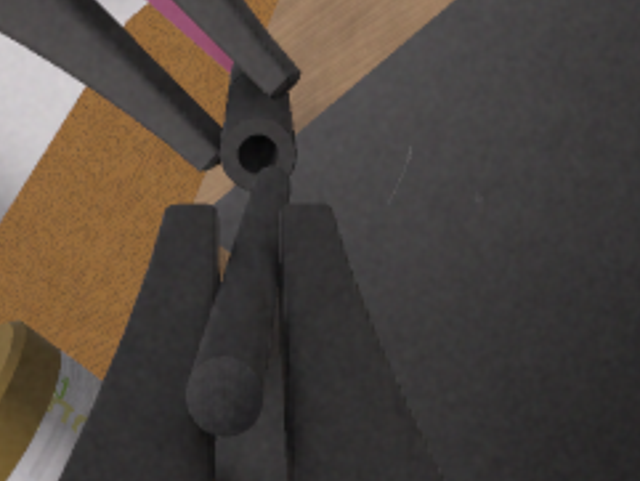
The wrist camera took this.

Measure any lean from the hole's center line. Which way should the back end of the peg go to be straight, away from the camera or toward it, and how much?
Away from the camera, 7 degrees.

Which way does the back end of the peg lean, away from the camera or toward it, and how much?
Toward the camera, 7 degrees.

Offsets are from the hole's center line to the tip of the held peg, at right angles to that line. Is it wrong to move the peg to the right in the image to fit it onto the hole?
Yes

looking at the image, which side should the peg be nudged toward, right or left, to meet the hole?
left

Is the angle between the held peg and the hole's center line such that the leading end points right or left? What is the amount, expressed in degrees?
right, 4 degrees

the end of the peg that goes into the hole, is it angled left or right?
right

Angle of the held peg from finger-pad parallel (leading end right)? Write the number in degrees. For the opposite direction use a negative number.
4
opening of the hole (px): x=258, y=154
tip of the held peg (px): x=272, y=185
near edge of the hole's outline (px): x=257, y=134
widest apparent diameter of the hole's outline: 41 px
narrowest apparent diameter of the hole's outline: 40 px
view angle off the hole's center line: 17 degrees
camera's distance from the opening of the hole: 16.5 cm
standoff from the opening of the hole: 16.3 mm
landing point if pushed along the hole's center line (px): x=270, y=154
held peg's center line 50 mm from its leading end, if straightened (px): x=279, y=348
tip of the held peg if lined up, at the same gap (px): x=258, y=185
